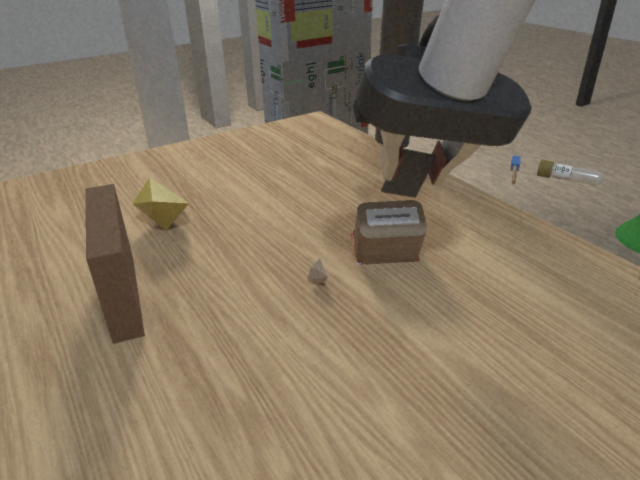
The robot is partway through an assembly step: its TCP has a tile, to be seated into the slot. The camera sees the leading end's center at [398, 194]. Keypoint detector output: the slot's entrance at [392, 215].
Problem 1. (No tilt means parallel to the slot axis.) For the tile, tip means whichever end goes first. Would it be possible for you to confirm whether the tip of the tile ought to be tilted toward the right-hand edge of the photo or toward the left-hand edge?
It ought to be tilted toward the right-hand edge.
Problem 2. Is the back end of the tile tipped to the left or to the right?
right
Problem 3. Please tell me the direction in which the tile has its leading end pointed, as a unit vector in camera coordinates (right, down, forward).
[-0.27, 0.73, 0.63]
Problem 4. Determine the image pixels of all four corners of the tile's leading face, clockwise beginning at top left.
[380, 190], [414, 196], [415, 198], [381, 192]
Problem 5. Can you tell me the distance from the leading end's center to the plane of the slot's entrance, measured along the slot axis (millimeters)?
33.0 mm
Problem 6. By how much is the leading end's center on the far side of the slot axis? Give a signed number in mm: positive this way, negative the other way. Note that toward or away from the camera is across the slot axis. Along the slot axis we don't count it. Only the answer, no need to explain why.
-2.2
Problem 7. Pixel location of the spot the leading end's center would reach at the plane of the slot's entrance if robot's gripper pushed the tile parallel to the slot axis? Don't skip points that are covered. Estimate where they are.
[393, 218]
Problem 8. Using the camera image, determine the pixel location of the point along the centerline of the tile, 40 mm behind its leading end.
[417, 153]
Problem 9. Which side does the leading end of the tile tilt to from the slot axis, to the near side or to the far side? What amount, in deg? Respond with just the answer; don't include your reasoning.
Near side, 19.0°
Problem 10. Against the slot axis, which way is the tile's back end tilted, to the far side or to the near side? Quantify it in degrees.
Far side, 19.0°
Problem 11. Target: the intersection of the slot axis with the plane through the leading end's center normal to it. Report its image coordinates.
[398, 192]
